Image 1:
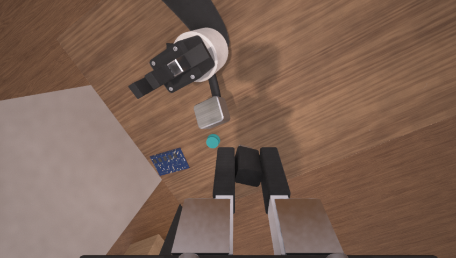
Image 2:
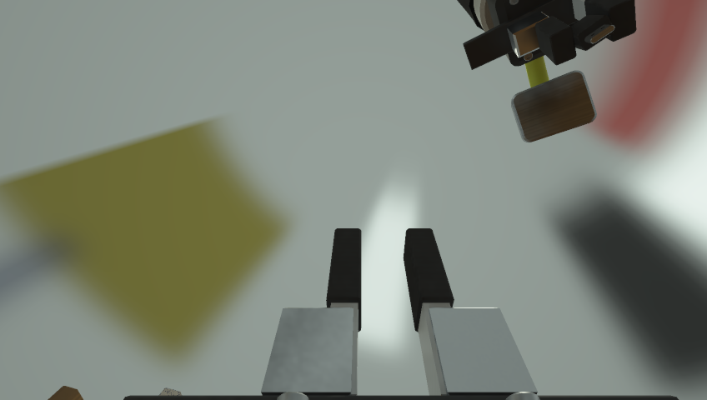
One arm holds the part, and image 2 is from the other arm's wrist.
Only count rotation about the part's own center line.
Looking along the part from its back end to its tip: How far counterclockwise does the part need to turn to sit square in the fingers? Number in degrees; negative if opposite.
15
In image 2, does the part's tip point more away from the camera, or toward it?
toward
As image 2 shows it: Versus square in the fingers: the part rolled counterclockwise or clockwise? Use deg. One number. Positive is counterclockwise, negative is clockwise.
15
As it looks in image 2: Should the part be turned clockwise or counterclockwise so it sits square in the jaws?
clockwise
